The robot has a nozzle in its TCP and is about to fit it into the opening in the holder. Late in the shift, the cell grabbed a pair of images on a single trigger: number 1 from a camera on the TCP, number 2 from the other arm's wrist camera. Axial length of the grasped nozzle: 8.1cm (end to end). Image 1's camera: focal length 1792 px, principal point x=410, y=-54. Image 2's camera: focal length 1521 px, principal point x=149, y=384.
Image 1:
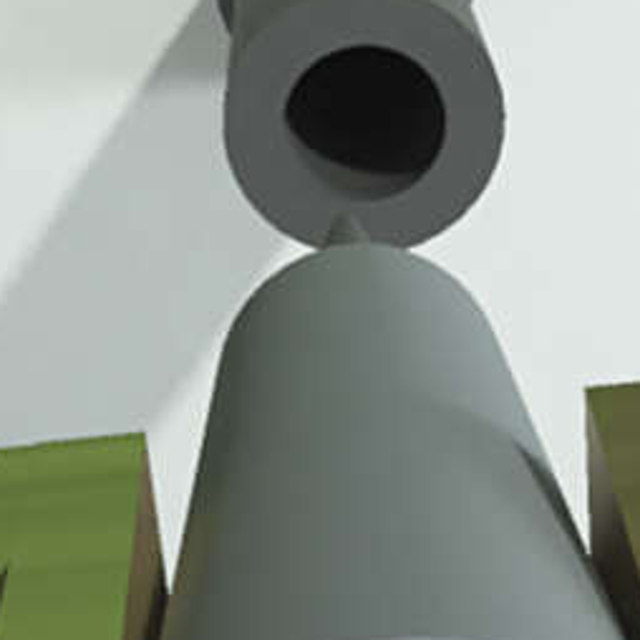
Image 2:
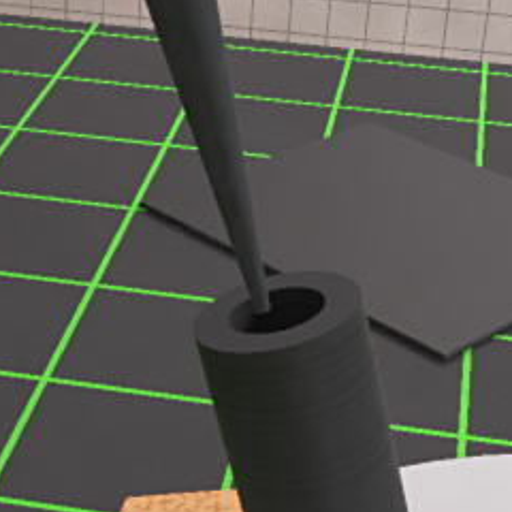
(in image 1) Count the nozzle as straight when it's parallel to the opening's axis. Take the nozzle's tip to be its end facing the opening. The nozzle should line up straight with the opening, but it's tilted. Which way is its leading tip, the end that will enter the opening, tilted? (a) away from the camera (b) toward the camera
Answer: a

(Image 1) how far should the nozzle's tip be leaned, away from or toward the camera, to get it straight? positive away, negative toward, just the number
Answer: -11.7°

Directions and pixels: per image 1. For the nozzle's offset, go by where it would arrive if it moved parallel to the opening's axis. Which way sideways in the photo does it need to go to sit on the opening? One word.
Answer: right

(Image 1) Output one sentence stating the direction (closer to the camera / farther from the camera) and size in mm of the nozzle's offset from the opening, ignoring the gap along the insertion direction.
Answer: The nozzle is 6 mm farther from the camera.

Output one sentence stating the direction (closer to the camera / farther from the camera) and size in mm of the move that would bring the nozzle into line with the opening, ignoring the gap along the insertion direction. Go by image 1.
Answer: Move it 6 mm closer to the camera.
